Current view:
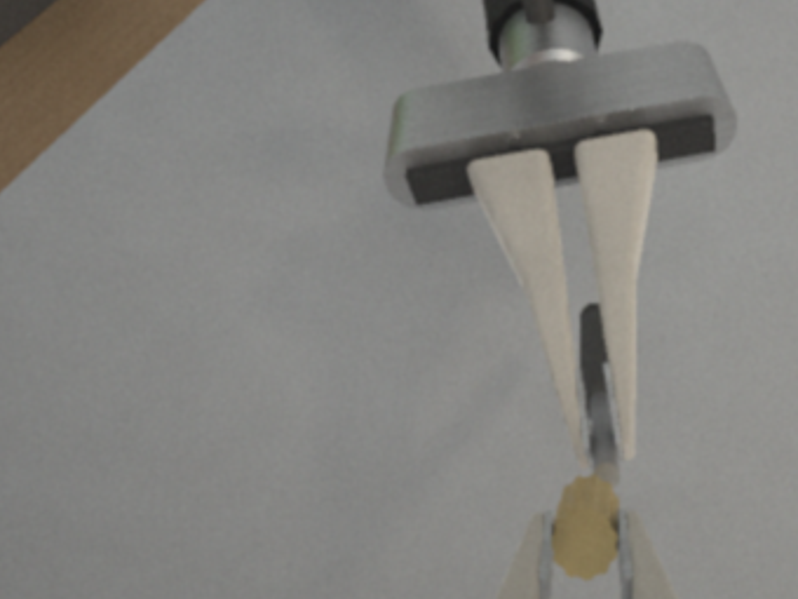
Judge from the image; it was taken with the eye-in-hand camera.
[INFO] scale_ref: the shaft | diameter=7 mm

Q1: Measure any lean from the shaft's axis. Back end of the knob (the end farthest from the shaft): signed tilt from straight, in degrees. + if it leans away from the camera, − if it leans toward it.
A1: -5°
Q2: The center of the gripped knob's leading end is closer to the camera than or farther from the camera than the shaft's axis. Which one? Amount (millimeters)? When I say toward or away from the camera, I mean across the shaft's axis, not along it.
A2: 2 mm farther
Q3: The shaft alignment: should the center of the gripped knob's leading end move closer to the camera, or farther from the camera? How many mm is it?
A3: 2 mm closer
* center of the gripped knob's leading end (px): (589, 506)
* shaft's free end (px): (606, 476)
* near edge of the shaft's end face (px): (605, 462)
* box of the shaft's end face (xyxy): [592, 462, 620, 490]
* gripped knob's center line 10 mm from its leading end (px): (586, 525)
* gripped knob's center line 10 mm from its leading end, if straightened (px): (589, 529)
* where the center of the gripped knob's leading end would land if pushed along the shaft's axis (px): (588, 485)
